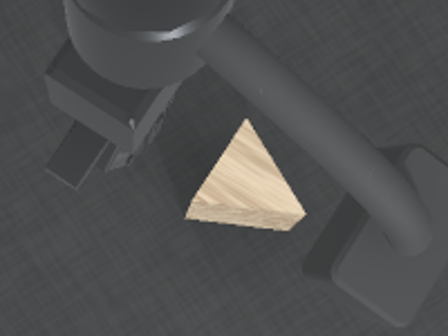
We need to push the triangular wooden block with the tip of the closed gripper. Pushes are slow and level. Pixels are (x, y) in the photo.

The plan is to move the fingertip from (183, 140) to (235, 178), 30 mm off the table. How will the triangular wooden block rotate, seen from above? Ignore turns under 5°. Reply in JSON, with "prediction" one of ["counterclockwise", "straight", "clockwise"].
{"prediction": "straight"}
